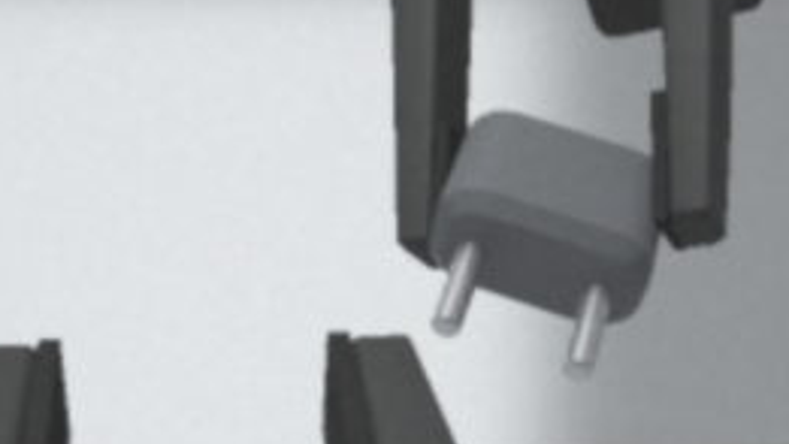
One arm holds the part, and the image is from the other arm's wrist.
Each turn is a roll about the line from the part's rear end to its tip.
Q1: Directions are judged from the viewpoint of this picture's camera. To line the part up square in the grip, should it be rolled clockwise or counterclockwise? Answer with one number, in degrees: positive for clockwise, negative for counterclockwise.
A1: -31
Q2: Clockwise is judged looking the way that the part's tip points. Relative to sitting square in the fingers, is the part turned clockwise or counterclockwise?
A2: counterclockwise
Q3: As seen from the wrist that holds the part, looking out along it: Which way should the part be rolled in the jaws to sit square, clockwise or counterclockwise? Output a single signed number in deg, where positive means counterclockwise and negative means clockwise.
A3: -31
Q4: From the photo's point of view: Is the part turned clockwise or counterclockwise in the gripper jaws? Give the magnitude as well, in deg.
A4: clockwise, 31 degrees
